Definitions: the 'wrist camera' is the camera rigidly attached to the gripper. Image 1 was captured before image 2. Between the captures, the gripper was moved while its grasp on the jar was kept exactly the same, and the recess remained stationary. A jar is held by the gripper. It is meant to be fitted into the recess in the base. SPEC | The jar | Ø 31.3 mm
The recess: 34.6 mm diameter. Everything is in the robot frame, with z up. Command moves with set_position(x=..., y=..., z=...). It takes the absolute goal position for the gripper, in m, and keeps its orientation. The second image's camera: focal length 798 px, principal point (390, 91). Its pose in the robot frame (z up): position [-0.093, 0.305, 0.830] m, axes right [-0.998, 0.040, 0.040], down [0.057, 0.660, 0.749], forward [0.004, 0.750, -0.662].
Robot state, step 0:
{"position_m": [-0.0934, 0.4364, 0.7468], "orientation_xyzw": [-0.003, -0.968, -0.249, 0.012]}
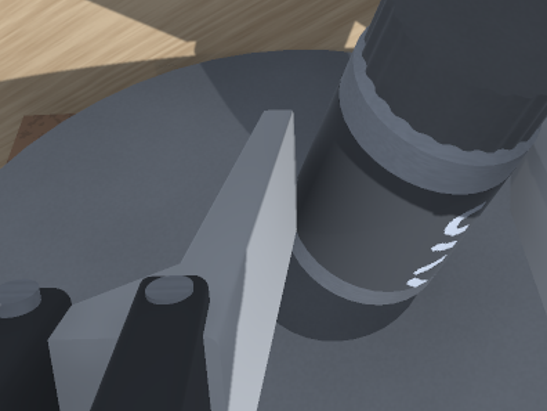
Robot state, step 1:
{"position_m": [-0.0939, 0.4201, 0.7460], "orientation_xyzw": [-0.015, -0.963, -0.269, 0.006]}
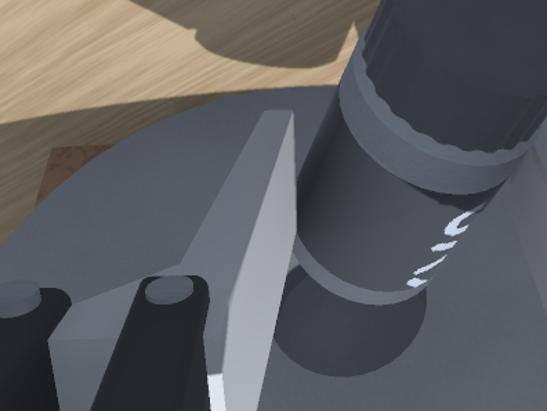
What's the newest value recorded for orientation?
[-0.015, -0.963, -0.269, 0.006]
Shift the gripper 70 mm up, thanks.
set_position(x=-0.0939, y=0.4201, z=0.8160)
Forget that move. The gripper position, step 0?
[-0.0934, 0.4364, 0.7468]
